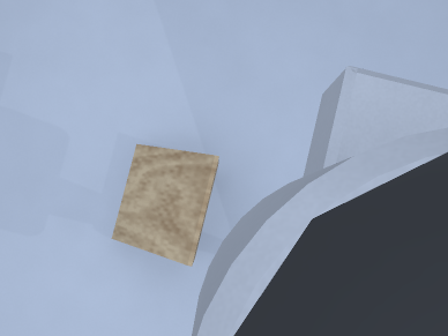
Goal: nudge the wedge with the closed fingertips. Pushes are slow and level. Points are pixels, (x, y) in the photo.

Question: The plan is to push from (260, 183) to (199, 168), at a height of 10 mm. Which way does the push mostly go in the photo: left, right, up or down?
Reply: left

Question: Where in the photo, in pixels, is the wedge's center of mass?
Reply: (175, 203)

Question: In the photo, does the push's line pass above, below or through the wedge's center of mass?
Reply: Above it

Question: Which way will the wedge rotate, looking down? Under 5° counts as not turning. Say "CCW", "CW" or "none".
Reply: CCW
